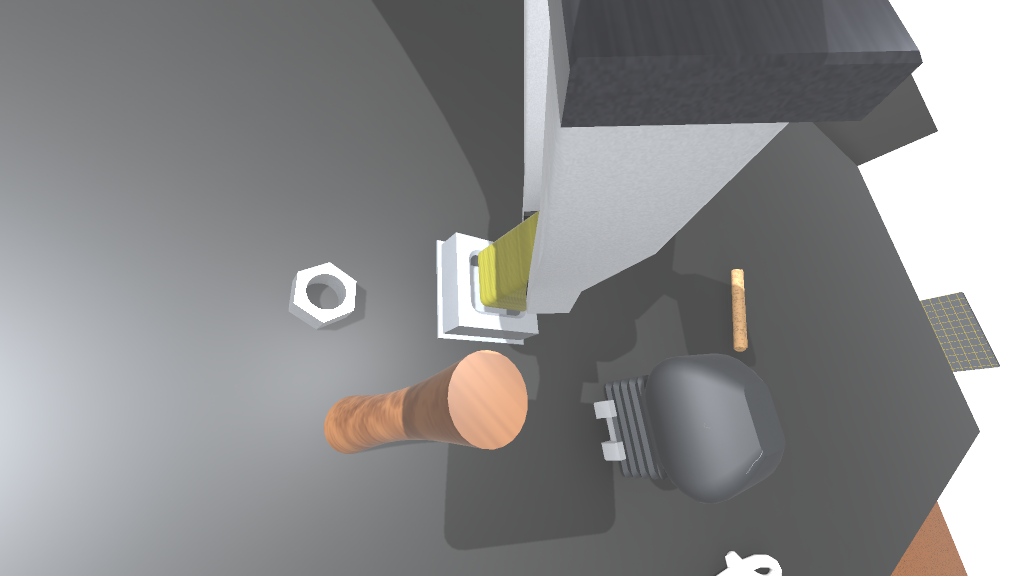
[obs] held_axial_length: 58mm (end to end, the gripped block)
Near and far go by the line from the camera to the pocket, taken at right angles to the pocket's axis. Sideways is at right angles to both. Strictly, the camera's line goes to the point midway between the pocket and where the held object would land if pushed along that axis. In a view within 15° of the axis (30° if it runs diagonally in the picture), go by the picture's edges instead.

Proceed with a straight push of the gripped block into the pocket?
Yes. It's lined up and straight, so slide it straight in.

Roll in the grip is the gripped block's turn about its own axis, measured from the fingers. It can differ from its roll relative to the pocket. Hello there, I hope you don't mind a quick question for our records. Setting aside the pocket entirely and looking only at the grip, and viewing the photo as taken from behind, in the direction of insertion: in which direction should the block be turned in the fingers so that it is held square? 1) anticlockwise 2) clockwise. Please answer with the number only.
2

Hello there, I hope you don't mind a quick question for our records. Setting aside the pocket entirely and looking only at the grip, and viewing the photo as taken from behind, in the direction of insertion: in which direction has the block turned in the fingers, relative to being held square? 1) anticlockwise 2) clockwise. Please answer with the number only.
1

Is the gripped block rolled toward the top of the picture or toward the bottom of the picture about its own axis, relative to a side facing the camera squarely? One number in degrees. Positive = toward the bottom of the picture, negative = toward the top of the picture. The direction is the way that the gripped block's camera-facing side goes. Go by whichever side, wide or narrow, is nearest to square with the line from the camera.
-32

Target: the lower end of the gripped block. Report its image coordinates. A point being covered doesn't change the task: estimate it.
(502, 282)

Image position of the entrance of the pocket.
(498, 284)

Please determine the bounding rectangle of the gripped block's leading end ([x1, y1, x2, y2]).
[478, 252, 525, 310]

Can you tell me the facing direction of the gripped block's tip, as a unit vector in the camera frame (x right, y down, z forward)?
[-0.59, 0.32, 0.74]

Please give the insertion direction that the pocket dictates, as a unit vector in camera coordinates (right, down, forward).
[-0.59, 0.32, 0.74]

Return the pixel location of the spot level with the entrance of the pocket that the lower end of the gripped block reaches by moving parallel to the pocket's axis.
(498, 284)

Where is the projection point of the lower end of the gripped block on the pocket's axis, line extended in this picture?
(502, 282)

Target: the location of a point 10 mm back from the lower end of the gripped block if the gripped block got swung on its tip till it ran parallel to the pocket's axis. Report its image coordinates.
(515, 274)

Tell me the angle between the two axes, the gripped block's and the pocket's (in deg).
0 degrees
